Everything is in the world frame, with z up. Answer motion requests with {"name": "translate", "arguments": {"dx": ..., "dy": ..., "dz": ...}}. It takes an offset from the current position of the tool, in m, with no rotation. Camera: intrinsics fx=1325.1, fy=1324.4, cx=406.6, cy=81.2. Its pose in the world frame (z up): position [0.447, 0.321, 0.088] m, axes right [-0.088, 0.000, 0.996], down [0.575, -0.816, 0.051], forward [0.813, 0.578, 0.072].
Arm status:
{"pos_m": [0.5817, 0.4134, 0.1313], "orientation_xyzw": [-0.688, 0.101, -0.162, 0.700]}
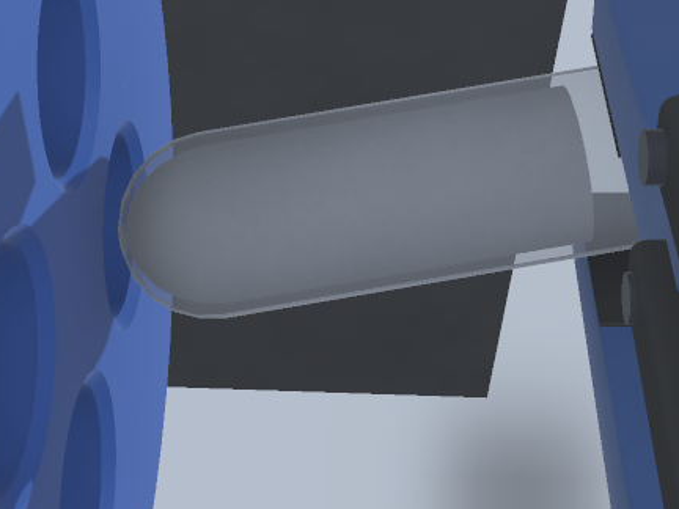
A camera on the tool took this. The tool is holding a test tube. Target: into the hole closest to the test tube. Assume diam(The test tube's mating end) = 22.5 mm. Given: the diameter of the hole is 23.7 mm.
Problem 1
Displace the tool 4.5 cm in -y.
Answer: {"name": "translate", "arguments": {"dx": 0.0000, "dy": -0.0450, "dz": 0.0000}}

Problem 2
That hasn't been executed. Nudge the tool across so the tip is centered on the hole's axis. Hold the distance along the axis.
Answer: {"name": "translate", "arguments": {"dx": 0.0070, "dy": 0.0059, "dz": 0.0006}}
